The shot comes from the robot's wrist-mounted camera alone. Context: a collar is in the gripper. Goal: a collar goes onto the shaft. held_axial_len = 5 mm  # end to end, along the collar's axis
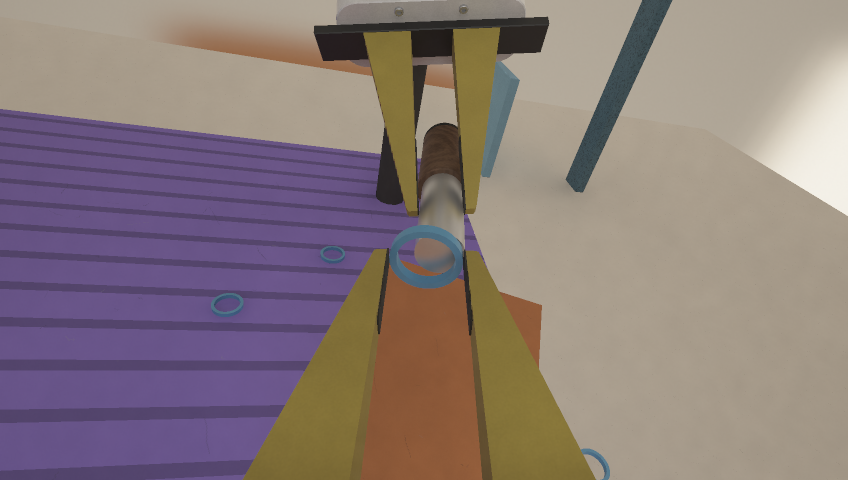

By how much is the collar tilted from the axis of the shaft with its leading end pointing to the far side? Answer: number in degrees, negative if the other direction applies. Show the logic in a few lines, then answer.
If it were straight, the collar would be seen about 38° from end-on
It's seen about 39° from end-on
Its back end leans 39 - 38 = 1° to the far side, so its leading end points to the near side
Answer: -1

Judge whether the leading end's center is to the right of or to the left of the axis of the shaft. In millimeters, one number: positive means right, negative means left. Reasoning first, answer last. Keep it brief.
Leading end at [426, 254], shaft at [439, 253]
Gap along the axis ≈ 3.2 mm
Pushed straight on, it lands at [427, 249]
Its miss has a component of 12.6 px left
Scale that way ≈ 2.34 px/mm
Offset = 12.6 / 2.34 = 5.4 mm
Answer: -5.4
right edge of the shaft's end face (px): [465, 255]
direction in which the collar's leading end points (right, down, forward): [0.09, -0.61, 0.79]
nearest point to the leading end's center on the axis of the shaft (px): [439, 258]
